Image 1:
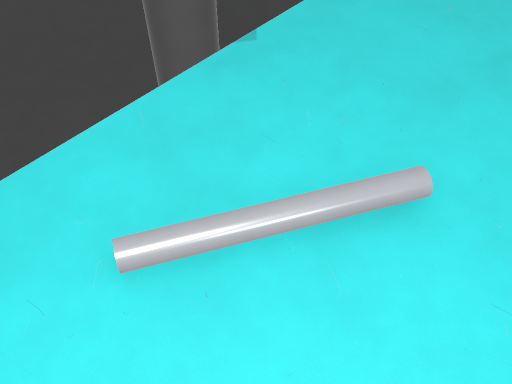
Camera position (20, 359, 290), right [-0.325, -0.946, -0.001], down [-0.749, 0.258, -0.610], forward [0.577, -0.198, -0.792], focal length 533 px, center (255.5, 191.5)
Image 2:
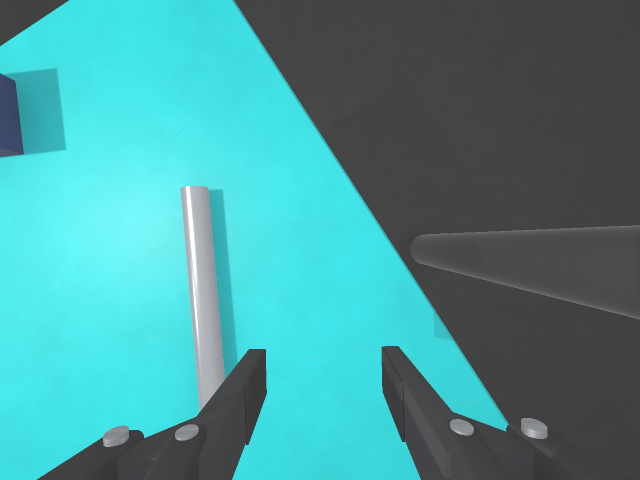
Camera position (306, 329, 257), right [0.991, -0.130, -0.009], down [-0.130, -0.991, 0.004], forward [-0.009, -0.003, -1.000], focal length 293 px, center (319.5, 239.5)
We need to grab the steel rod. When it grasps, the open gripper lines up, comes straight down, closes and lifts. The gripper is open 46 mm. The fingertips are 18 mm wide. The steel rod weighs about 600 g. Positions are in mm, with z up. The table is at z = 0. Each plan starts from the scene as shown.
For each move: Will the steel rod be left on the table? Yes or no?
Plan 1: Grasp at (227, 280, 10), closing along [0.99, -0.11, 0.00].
Yes
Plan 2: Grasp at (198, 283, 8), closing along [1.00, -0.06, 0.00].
No
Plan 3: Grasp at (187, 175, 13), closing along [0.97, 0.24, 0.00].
Yes
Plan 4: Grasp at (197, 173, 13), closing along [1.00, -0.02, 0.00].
Yes
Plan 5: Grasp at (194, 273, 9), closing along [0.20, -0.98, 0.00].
Yes
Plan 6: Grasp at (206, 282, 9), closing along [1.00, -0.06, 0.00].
No
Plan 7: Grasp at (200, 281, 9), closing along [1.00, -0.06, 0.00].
No
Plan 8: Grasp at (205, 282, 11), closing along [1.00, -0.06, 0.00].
No
